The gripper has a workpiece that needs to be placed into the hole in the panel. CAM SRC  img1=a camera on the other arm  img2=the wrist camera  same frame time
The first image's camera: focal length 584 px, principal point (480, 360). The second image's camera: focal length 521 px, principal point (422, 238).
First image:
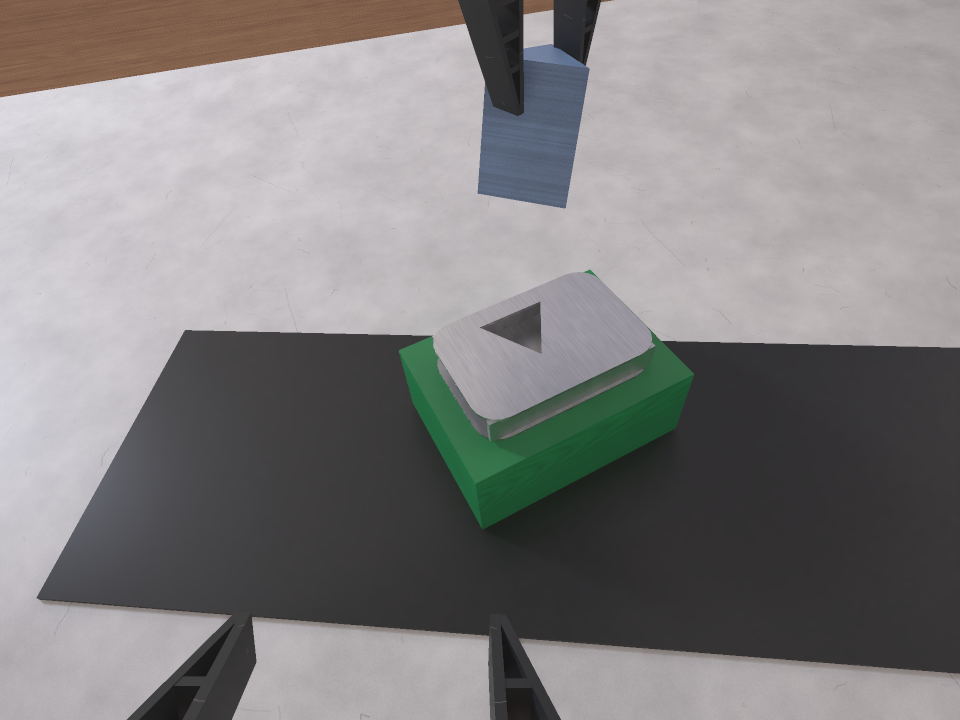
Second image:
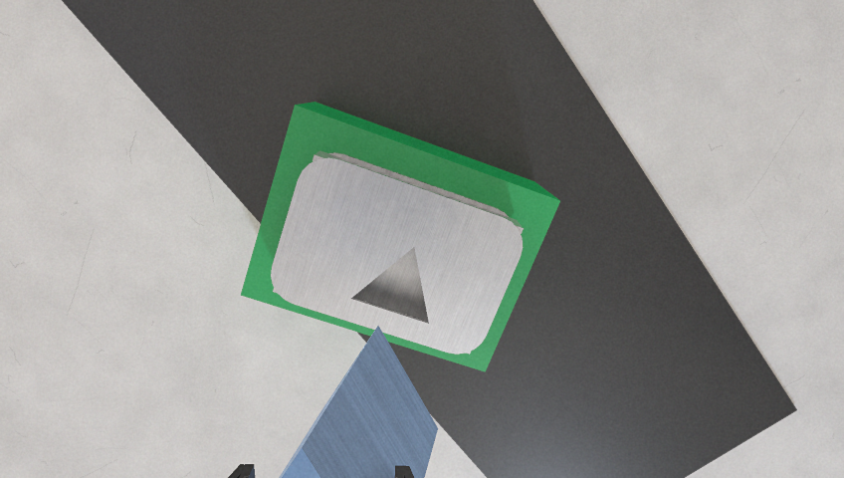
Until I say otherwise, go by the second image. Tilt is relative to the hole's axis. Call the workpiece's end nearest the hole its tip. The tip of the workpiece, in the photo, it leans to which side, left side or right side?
right
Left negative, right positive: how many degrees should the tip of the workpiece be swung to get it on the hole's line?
-13°
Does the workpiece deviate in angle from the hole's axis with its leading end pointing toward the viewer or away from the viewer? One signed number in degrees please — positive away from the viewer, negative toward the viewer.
-3
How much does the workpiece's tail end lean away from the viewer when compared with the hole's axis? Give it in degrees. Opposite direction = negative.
+3
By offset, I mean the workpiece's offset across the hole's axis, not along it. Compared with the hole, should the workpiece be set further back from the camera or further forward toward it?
Further back
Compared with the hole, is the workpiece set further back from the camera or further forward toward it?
Further forward
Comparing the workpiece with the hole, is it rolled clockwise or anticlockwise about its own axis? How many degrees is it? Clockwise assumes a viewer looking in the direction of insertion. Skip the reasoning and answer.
Anticlockwise, 18°
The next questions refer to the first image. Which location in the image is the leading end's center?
(525, 191)
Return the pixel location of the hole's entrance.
(520, 327)
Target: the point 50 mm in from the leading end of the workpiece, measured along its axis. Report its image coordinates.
(540, 70)
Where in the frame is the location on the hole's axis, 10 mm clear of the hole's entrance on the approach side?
(520, 314)
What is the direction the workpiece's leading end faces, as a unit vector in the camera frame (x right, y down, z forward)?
[-0.07, 0.77, 0.64]
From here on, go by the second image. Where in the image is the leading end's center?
(378, 389)
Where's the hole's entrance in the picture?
(398, 290)
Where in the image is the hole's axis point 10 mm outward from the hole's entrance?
(397, 298)
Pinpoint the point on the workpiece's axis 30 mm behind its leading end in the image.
(346, 453)
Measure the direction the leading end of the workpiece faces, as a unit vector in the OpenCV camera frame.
[0.21, -0.30, 0.93]
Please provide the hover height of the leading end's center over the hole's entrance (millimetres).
88 mm
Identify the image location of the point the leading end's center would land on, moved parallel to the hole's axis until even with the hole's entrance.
(388, 287)
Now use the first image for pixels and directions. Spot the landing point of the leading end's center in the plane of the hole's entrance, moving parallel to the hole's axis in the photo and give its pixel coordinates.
(527, 323)
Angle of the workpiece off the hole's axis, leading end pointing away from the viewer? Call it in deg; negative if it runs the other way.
-11
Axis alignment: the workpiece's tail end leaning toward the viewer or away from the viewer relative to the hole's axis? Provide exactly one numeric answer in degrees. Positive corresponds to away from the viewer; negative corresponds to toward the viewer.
+11
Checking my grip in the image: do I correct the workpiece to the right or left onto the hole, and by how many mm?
Left, 4 mm
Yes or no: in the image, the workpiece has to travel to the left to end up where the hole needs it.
Yes
